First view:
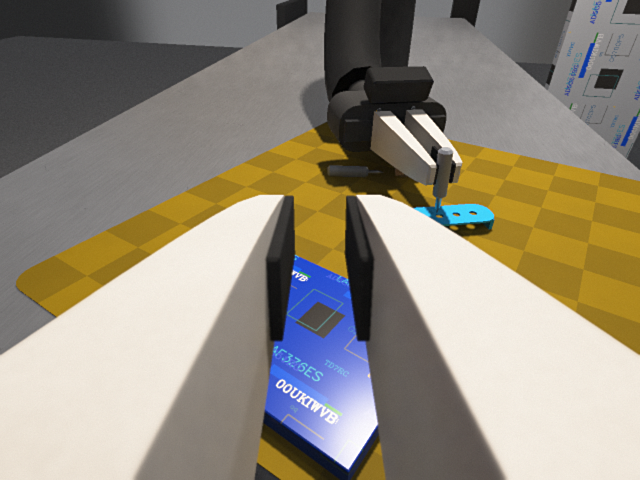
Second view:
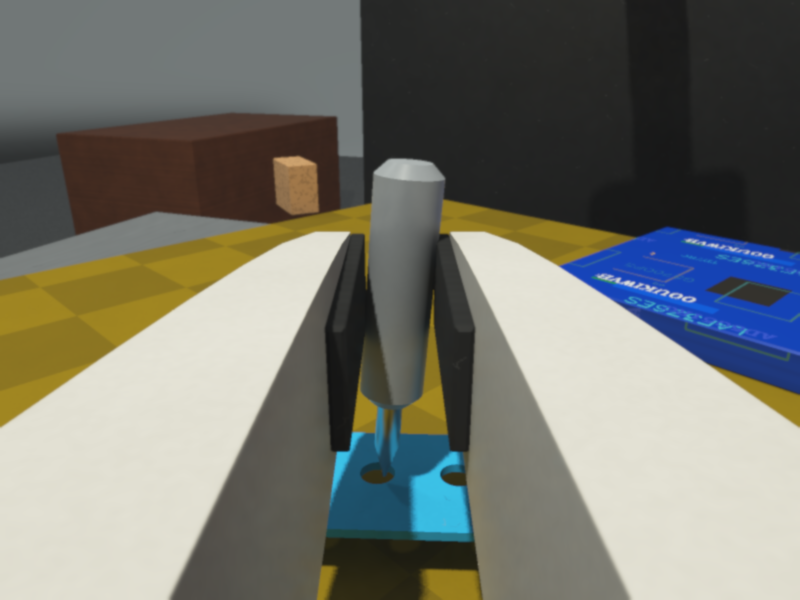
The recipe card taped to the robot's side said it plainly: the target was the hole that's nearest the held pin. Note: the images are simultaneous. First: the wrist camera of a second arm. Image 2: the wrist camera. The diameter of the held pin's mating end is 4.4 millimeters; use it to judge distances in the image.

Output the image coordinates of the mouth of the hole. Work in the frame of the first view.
(439, 215)
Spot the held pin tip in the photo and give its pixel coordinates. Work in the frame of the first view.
(436, 212)
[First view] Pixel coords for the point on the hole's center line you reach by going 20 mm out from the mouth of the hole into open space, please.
(444, 193)
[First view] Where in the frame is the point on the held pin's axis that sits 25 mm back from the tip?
(440, 185)
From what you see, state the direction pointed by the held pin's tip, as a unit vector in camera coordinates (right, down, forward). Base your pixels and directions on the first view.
[0.05, 0.79, 0.61]
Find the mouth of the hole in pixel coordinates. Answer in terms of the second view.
(377, 472)
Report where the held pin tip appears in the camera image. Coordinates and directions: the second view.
(384, 475)
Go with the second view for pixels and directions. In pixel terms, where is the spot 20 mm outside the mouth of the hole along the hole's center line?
(376, 377)
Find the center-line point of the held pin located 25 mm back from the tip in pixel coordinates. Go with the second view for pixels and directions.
(394, 349)
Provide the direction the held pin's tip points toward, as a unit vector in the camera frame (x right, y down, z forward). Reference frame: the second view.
[-0.08, 0.94, 0.33]
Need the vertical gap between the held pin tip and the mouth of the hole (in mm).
1.4 mm
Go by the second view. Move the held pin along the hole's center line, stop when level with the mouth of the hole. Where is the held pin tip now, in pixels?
(384, 481)
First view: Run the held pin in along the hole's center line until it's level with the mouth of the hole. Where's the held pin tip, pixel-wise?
(436, 214)
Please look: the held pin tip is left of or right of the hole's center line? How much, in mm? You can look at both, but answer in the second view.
right, 1.2 mm
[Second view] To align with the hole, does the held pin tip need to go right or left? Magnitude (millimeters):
left, 1.2 mm
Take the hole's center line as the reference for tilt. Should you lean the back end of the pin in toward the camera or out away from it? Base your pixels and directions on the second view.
toward
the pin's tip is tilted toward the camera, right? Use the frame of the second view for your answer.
yes
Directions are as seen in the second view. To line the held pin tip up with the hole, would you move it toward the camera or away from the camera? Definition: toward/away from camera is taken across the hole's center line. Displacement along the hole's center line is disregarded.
away
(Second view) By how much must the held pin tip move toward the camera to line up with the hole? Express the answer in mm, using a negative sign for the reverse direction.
-2.6
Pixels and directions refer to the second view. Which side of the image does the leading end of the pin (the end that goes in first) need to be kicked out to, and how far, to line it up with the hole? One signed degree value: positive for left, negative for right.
-5°
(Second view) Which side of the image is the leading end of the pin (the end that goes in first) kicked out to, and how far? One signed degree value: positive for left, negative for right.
5°
